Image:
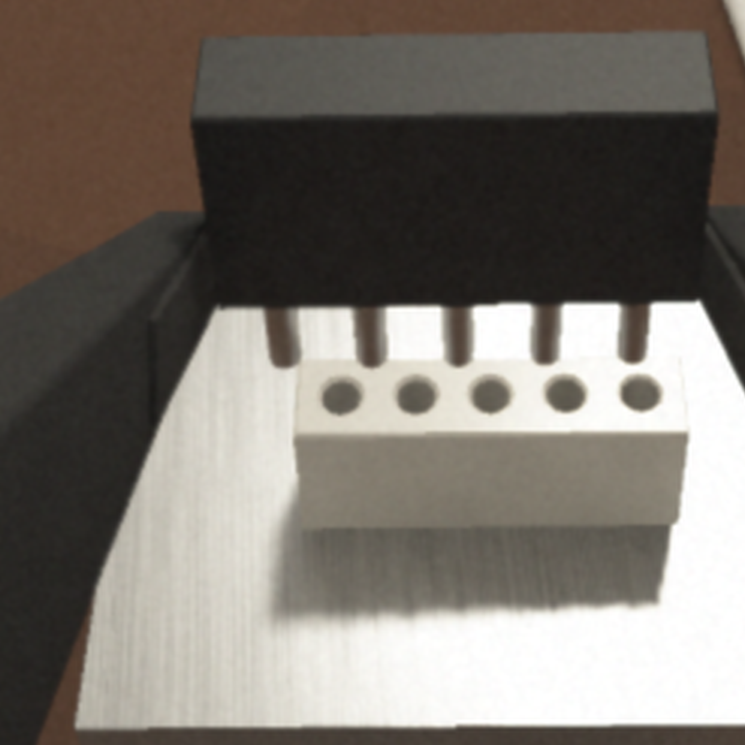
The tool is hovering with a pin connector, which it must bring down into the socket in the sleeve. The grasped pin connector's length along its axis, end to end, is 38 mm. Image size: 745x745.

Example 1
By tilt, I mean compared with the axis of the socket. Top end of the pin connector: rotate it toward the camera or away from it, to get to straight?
Away
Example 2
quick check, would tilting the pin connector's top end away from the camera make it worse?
no
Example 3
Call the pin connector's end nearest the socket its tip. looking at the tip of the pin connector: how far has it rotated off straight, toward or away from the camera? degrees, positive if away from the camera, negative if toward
+2°
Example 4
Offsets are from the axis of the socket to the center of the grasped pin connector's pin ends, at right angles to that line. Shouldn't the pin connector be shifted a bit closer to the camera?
No
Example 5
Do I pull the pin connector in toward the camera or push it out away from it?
Push it out away from the camera, 13.3 mm.
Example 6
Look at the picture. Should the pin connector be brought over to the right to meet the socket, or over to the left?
right
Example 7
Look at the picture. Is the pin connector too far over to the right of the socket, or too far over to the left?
left
